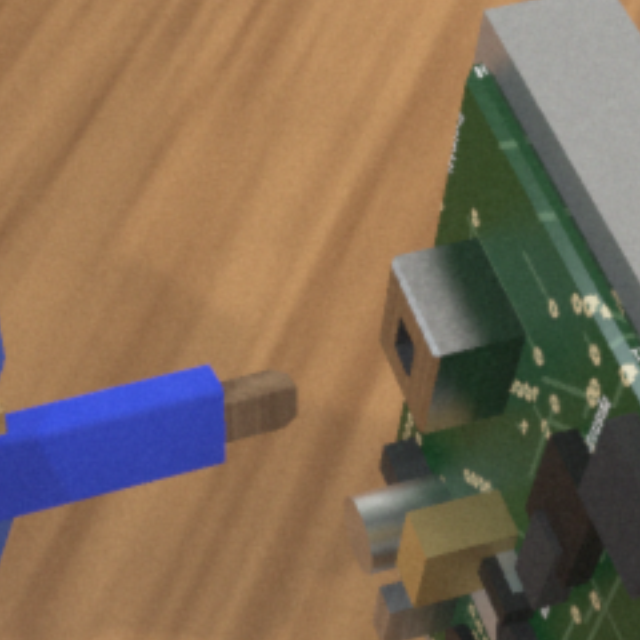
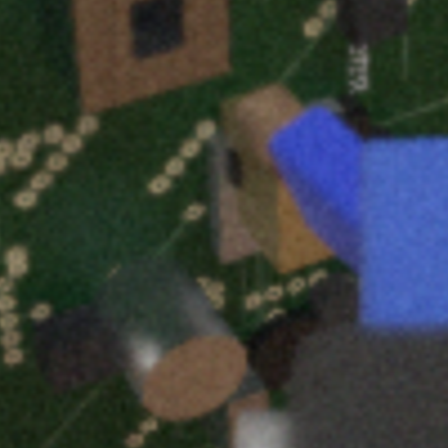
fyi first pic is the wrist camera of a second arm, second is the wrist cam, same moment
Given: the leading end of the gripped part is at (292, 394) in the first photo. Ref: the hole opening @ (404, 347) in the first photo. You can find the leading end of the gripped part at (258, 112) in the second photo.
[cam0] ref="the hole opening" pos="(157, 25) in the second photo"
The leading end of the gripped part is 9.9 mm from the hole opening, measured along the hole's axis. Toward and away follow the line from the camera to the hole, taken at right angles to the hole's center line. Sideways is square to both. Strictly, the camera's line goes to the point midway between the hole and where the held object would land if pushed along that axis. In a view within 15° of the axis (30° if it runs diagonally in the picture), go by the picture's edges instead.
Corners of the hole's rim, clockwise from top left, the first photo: (400, 314), (415, 348), (409, 380), (394, 347)
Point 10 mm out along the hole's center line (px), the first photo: (284, 376)
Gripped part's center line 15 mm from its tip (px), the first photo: (109, 441)
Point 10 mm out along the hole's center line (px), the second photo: (231, 119)
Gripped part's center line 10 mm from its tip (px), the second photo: (353, 202)
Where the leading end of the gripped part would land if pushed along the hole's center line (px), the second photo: (184, 20)
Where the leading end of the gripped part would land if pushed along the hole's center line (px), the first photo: (412, 365)
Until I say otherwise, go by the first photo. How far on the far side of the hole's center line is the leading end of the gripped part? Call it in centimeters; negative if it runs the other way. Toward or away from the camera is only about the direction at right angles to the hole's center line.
-0.08
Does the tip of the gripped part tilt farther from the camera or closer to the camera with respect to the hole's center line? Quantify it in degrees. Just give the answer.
5° farther
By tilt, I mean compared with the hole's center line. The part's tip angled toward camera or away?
away
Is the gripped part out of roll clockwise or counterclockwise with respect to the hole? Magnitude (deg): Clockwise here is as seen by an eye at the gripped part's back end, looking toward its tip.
18° counterclockwise
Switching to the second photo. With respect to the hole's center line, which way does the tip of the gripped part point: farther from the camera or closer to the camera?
Farther
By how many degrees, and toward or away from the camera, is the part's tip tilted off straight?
2 degrees, away from the camera.
